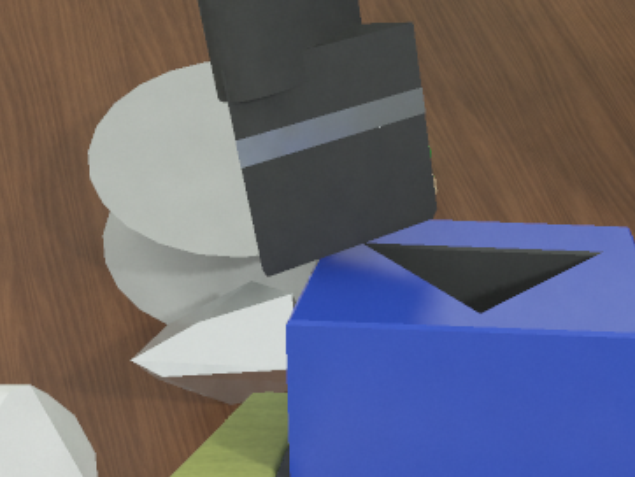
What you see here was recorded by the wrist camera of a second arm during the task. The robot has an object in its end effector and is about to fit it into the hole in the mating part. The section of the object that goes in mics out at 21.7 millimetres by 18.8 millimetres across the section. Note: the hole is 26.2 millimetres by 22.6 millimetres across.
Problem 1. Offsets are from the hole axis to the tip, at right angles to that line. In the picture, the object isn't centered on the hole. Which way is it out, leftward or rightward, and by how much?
Leftward, 17 mm
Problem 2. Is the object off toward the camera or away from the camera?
away from the camera
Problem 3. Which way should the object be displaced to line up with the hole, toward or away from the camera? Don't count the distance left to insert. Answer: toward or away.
toward
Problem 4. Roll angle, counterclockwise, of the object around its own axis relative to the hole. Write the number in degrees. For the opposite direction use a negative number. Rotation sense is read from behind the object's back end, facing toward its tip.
-23
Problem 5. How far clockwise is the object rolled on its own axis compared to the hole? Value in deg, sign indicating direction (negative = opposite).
23
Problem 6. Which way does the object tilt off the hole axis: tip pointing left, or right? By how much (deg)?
right, 8 degrees
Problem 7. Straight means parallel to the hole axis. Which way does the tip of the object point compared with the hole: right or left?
Right
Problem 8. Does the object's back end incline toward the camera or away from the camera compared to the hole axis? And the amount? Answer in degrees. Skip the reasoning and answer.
toward, 5 degrees
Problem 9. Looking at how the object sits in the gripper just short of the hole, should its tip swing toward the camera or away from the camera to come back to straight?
Its tip should swing 5° toward the camera.
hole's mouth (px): x=481, y=266
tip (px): x=325, y=234
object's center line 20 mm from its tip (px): x=291, y=48
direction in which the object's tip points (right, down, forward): [0.11, 0.87, 0.49]
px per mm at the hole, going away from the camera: 2.7
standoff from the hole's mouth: 2 mm
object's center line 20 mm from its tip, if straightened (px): x=322, y=43
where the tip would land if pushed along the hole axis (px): x=325, y=251
